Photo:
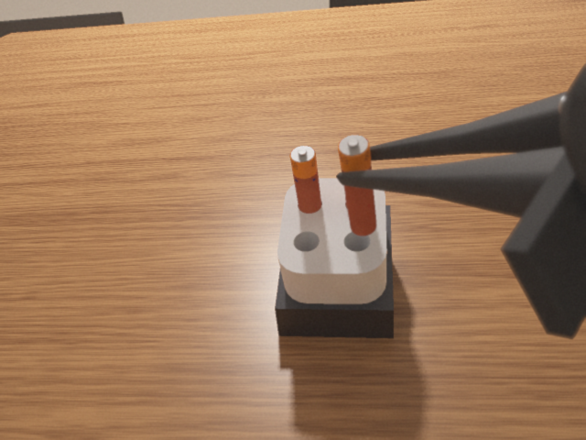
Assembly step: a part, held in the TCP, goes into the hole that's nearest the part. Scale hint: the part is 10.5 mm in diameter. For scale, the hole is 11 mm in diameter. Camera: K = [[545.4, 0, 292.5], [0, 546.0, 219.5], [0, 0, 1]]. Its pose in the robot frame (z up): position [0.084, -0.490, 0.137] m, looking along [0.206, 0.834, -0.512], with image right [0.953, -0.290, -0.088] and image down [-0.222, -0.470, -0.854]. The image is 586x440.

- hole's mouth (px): (357, 241)
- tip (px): (363, 226)
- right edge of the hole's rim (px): (370, 240)
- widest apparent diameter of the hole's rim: 27 px
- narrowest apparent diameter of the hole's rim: 21 px
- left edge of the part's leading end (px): (350, 227)
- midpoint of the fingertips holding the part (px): (350, 167)
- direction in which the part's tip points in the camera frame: [0.18, 0.62, 0.77]
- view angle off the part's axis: 38°
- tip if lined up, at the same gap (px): (355, 221)
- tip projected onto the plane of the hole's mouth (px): (364, 245)
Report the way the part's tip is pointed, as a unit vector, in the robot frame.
[0.19, 0.30, -0.94]
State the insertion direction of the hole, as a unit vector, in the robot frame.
[0.12, 0.27, -0.95]
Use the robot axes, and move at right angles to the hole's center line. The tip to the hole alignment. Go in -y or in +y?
+y
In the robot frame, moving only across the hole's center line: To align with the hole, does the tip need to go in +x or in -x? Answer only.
-x
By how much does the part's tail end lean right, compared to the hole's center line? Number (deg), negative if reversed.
-3
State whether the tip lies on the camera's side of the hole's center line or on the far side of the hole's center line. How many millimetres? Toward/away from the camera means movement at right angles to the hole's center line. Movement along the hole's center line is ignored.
camera's side, 2.4 mm
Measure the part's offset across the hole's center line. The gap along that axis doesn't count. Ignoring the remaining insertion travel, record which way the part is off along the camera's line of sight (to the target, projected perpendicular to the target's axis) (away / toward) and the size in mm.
Toward, 2.4 mm
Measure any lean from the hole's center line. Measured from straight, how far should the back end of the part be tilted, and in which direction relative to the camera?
3°, away from the camera
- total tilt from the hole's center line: 4°
